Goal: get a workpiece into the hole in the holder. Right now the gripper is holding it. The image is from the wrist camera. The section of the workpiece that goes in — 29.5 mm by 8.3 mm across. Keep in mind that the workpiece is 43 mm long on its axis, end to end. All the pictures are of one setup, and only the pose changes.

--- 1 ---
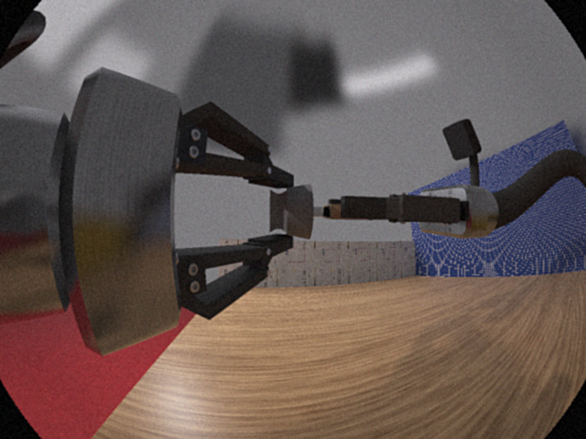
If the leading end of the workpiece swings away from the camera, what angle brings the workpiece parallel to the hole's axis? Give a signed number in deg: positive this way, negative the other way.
0
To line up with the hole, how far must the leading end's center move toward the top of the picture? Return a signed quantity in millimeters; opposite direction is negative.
0.0
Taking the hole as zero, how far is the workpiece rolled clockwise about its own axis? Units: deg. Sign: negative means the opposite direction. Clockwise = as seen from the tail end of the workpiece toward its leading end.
0
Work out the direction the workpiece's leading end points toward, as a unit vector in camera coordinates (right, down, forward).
[1.00, 0.01, 0.06]
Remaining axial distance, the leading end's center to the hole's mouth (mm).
5.7 mm

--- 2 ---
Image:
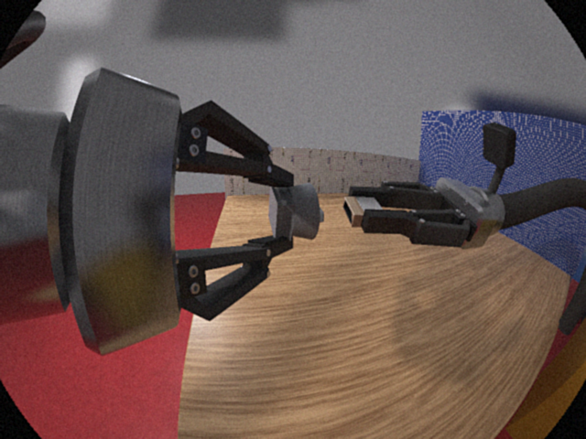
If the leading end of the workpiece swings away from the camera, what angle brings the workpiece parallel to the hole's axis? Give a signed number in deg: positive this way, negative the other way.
-11
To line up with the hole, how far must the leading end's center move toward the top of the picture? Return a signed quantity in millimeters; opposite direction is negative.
0.3
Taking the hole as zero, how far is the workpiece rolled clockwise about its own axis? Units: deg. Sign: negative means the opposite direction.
-4
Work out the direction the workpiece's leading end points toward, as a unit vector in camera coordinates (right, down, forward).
[0.97, -0.02, 0.24]
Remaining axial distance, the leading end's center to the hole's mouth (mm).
26.6 mm

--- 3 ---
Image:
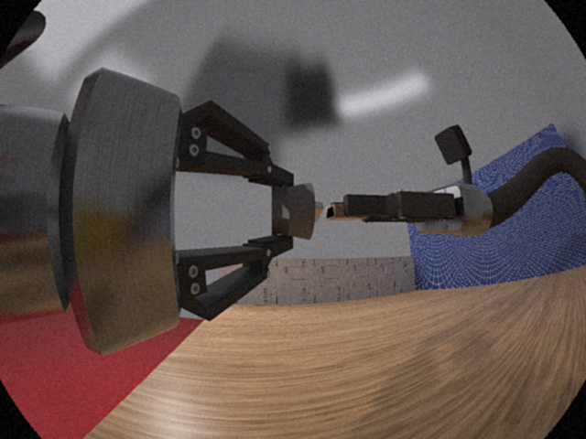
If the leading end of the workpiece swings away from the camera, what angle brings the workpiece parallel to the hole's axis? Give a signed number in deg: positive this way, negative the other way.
-2
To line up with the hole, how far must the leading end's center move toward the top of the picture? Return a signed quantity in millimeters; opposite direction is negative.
-0.7
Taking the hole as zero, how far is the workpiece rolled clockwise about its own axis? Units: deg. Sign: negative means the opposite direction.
-21
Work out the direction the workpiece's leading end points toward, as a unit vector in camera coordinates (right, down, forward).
[0.99, -0.01, 0.10]
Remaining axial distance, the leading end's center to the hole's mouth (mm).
11.3 mm

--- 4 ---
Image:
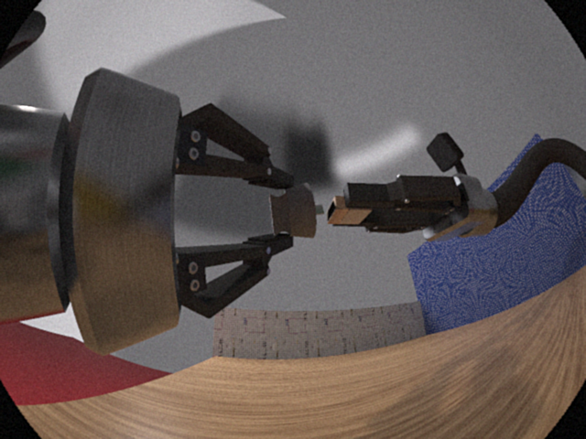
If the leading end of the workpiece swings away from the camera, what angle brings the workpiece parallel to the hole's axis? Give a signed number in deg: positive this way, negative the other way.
-3
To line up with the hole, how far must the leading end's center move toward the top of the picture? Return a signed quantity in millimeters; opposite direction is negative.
-1.1
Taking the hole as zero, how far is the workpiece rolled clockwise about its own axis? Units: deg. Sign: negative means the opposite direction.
24
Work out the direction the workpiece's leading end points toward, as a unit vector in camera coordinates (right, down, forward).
[0.99, -0.12, 0.11]
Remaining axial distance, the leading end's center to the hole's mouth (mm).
9.8 mm

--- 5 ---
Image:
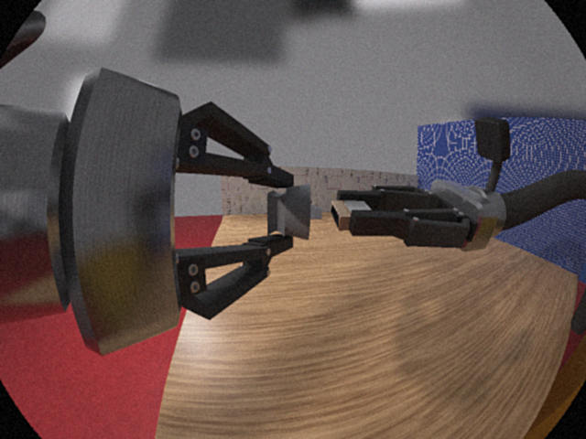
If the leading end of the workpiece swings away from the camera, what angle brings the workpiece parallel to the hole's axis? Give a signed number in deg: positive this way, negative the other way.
4
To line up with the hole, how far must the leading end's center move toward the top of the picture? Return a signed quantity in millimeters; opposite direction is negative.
-2.2
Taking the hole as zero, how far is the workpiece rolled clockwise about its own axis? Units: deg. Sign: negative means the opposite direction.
-16
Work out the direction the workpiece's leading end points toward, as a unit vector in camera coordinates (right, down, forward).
[1.00, 0.03, -0.01]
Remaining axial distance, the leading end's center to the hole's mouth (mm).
12.2 mm

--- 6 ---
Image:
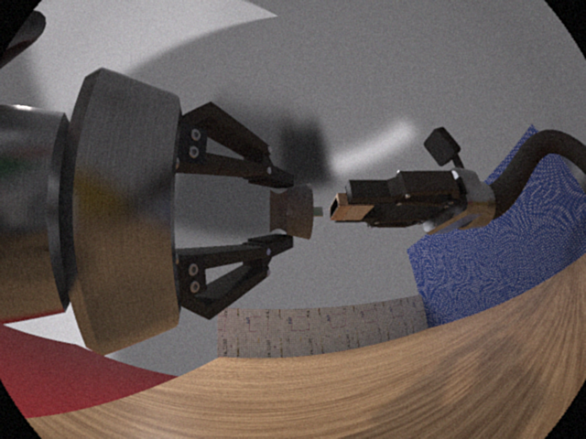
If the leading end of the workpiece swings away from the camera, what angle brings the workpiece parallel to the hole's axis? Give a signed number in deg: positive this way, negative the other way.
1
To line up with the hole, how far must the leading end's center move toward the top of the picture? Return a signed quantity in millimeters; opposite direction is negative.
3.4
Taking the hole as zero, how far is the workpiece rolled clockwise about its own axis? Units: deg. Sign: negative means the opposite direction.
23
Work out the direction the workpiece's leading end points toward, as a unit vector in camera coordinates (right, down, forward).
[1.00, 0.01, 0.06]
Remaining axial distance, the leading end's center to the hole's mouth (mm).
13.2 mm

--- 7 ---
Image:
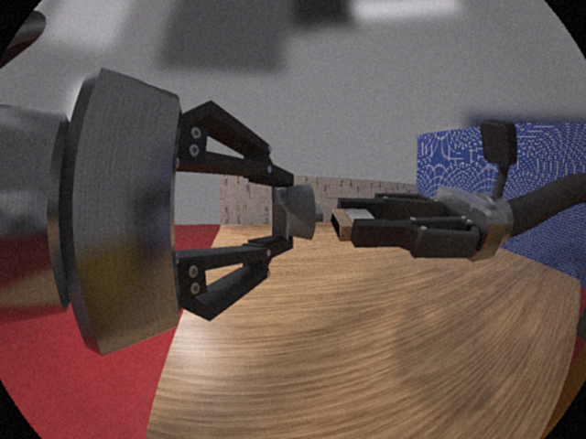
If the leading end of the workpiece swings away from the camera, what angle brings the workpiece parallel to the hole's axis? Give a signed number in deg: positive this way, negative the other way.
-3
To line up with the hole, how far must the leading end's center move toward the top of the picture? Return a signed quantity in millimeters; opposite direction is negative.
-10.7
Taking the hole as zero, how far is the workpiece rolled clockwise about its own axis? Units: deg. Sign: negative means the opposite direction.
3
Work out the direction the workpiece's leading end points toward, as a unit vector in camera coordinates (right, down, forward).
[0.99, -0.01, 0.12]
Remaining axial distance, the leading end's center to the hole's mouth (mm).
8.2 mm

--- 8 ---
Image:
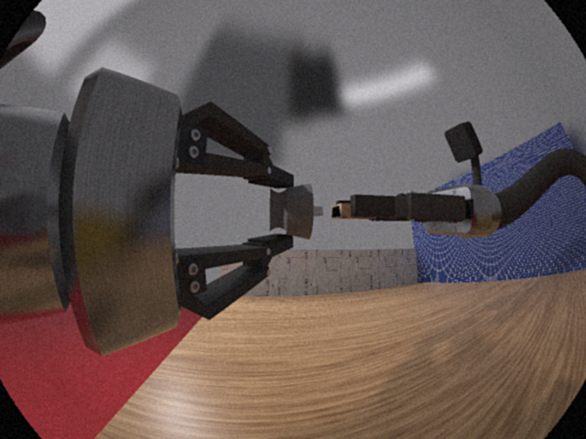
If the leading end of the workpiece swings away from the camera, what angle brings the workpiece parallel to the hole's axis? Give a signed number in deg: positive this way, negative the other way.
0
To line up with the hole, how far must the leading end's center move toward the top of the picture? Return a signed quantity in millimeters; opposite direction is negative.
0.0
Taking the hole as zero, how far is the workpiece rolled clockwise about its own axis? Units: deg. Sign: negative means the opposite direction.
0
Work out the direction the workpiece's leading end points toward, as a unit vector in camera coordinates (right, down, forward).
[1.00, 0.01, 0.06]
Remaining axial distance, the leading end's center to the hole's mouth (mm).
14.3 mm
